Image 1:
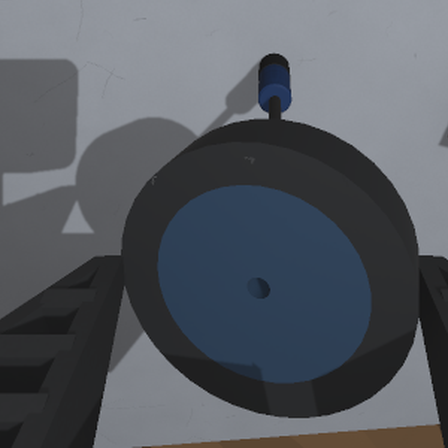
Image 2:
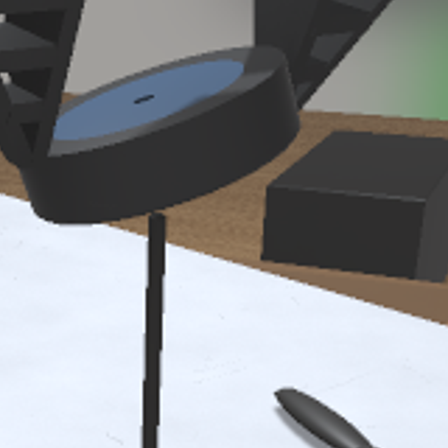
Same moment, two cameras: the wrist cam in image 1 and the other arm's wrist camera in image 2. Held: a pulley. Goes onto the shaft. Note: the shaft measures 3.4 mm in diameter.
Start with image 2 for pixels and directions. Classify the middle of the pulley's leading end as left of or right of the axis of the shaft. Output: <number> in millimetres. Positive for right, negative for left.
0.9

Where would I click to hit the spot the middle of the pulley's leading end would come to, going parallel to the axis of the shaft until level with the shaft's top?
(162, 216)

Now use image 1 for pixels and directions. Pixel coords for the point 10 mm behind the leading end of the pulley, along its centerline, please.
(263, 277)

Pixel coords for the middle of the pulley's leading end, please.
(278, 246)

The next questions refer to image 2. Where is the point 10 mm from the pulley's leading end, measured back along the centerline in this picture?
(148, 115)

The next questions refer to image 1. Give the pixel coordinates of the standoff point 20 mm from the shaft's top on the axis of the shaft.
(279, 285)

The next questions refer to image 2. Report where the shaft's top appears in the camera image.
(157, 214)

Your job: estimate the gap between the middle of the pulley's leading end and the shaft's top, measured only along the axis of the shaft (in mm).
9.0 mm

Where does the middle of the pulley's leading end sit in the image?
(164, 167)

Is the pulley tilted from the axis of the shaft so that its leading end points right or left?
right

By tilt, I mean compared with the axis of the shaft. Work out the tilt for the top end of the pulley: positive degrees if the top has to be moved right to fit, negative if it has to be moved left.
+18.1°

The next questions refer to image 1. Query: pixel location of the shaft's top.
(277, 210)

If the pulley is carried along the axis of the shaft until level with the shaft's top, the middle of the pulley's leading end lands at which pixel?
(277, 216)

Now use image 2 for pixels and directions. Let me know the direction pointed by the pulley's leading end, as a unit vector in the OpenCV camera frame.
[0.32, 0.83, 0.45]

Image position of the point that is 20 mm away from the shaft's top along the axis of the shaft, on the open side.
(161, 105)

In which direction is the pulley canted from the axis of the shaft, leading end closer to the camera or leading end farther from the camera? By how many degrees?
farther, 3.0°

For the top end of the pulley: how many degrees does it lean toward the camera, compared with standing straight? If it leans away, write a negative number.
+3.0°

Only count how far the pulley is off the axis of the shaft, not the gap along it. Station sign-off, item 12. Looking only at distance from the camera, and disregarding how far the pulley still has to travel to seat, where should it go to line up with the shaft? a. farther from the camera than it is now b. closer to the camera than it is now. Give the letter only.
a

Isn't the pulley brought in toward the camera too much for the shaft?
Yes

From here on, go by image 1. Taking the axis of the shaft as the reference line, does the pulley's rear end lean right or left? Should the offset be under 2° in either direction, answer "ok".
left

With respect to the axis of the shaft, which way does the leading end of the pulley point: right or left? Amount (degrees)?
right, 15.5°
